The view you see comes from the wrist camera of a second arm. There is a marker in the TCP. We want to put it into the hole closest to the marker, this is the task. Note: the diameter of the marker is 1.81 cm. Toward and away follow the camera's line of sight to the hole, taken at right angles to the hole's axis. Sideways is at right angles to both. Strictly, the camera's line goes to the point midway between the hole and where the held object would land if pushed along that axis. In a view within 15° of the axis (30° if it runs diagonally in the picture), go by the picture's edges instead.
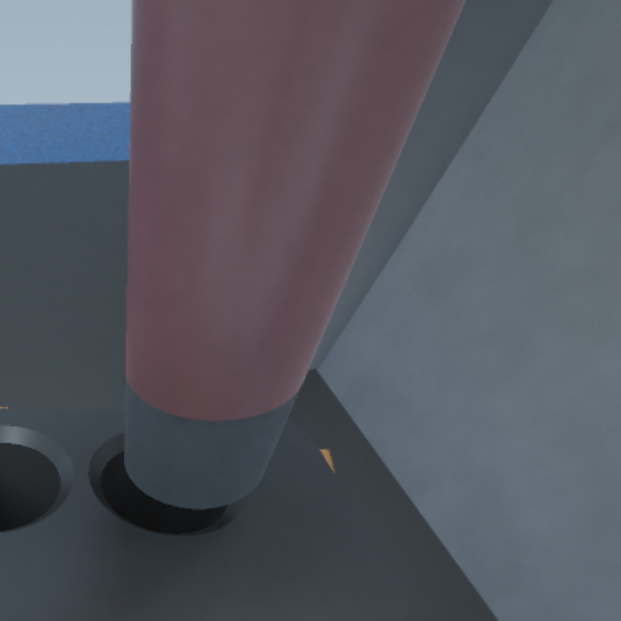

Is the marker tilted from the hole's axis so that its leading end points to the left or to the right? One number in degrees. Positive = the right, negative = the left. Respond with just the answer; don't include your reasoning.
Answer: 6.0
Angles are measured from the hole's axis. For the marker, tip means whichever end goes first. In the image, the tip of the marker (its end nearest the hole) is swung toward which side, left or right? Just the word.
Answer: right
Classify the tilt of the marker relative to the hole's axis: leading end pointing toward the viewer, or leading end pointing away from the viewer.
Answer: Away
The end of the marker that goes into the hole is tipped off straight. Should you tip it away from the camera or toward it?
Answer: toward
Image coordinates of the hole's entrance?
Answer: (166, 475)
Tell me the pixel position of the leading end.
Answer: (190, 462)
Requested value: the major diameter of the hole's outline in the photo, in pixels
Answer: 133
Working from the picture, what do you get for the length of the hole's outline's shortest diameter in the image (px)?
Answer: 86
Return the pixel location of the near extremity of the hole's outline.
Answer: (150, 520)
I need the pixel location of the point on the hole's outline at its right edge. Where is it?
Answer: (232, 493)
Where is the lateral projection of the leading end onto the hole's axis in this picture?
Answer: (171, 460)
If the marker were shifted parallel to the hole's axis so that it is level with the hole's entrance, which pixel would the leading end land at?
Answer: (185, 477)
